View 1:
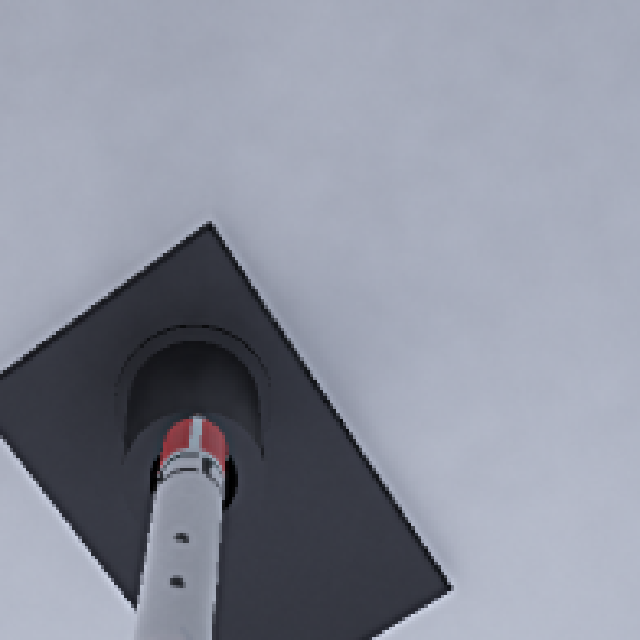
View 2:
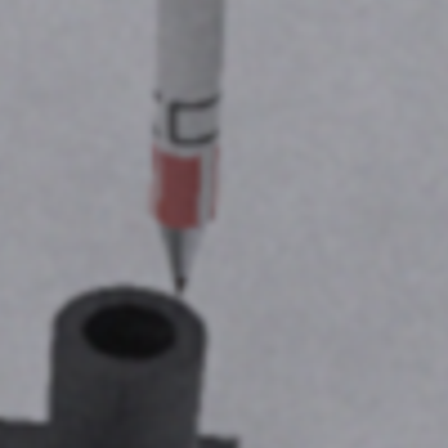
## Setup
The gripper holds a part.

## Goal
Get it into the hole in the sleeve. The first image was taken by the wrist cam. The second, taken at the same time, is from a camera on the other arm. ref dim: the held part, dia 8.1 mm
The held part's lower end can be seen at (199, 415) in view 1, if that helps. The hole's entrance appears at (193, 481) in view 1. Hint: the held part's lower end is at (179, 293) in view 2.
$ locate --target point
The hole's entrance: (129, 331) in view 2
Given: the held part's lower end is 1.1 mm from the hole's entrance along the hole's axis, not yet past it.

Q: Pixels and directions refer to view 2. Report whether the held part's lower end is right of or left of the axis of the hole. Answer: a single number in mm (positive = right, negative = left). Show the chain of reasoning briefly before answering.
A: Leading end at (179, 293), hole at (129, 331)
Gap along the axis ≈ 1.1 mm
Pushed straight in, it lands at (179, 300)
Its miss has a component of 46.7 px right
Scale that way ≈ 7.89 px/mm
Offset = 46.7 / 7.89 = 5.9 mm
Answer: 5.9
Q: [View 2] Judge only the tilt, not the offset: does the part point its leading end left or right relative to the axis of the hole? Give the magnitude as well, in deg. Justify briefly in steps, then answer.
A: Leading end at (179, 293)
30 mm back along its center line: (187, 87)
If it were straight, that would be at (198, 90)
The difference has a component of 11.2 px left
At about 8.4 px/mm, that's 11.2 / 8.4 = 1.3 mm
Its back end leans asin(1.3 / 30) = 2° that way, so its leading end points right
Answer: 2° right
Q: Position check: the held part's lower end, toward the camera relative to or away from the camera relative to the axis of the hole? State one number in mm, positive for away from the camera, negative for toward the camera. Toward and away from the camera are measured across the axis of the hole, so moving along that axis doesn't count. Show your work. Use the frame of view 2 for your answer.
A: View 2: leading end at (179, 293), hole at (129, 331)
View 1: leading end at (199, 415), hole at (193, 481)
Let g be the gap along the axis, d the offset away from view 2's camera, and s the offset to the right in view 2
s ≈ 5.9 mm
In view 2 it looks 5.4 mm out along the axis: 0.8 g + 0.61 d - 0.01 s = 5.4
In view 1 it looks -8.5 mm out along the axis: 0.36 g - 0.78 d - 0.52 s = -8.5
Solving: g = 1.1 mm, d = 7.5 mm
Answer: 7.5
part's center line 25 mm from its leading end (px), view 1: (190, 486)
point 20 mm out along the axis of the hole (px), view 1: (194, 538)
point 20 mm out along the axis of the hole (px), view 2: (139, 199)
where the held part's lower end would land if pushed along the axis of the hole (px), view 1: (198, 412)
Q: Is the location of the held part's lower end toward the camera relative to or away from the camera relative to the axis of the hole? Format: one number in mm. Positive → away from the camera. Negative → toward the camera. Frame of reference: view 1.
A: -9.5
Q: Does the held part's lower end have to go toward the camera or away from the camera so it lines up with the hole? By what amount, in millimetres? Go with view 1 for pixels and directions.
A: 9.5 mm away
